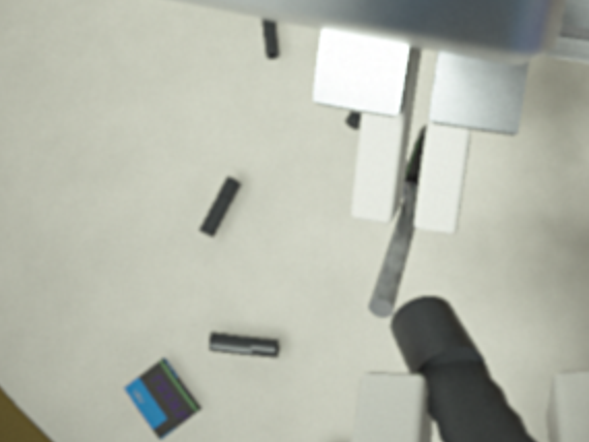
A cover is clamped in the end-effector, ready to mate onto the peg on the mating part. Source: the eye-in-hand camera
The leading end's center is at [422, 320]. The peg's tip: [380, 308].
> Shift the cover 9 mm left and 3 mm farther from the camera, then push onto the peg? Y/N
No. Tilt the cover's rear end 24° left and 7° farther from the camera, pivoting on its leading end. Then make that move, and guide it straight on.
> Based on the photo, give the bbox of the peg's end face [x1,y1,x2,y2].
[368, 299, 393, 318]
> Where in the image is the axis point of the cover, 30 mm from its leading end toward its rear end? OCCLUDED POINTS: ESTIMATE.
[477, 422]
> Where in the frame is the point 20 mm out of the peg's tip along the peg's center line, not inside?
[361, 373]
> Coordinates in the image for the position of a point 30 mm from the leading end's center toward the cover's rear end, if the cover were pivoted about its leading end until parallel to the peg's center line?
[401, 431]
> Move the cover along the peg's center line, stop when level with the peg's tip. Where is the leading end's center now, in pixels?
[424, 308]
